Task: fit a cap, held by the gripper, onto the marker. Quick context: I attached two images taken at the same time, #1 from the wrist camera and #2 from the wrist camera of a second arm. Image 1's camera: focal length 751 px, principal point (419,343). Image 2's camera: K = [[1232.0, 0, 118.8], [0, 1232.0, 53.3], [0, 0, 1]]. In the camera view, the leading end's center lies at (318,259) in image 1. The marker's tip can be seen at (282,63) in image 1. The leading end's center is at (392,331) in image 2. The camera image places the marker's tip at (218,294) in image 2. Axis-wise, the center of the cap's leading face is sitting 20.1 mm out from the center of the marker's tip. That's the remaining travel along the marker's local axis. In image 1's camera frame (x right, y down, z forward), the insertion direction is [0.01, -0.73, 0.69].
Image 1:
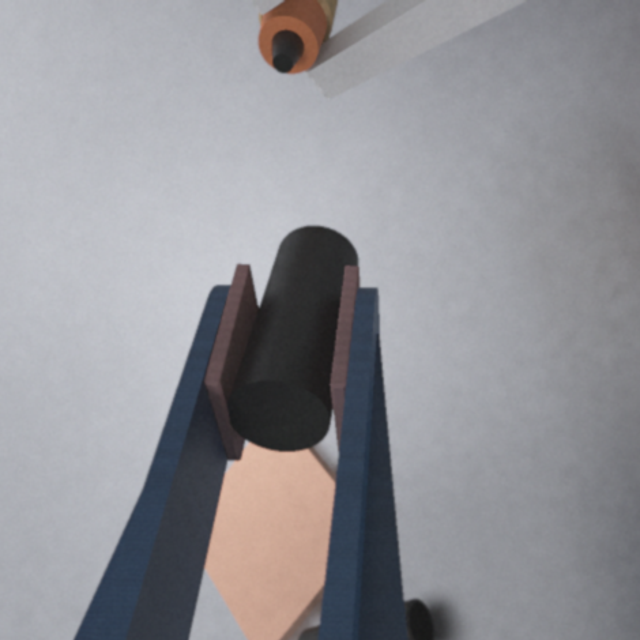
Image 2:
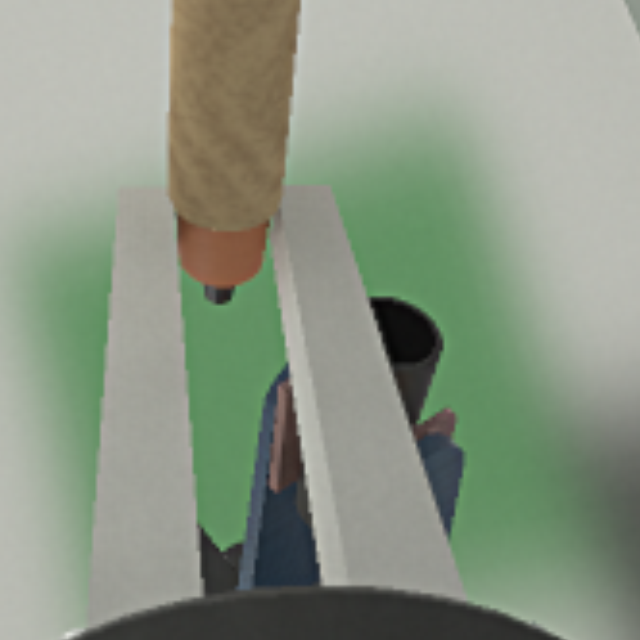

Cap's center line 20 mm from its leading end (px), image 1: (302,324)
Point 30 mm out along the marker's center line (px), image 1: (256,152)
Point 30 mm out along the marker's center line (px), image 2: (210,433)
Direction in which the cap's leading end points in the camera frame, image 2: [0.09, -0.83, -0.55]
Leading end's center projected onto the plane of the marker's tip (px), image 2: (408,236)
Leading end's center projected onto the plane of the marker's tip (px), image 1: (328,198)

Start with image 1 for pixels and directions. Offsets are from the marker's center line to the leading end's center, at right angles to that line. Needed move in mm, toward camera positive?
27.1 mm

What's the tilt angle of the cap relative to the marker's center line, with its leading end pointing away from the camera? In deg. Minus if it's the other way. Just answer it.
4.7

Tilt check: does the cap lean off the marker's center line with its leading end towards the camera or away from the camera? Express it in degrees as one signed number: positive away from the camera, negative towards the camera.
4.7

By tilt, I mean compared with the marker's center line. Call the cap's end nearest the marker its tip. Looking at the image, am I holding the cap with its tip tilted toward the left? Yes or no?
No

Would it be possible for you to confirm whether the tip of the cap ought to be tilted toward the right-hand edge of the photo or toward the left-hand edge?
It ought to be tilted toward the left-hand edge.
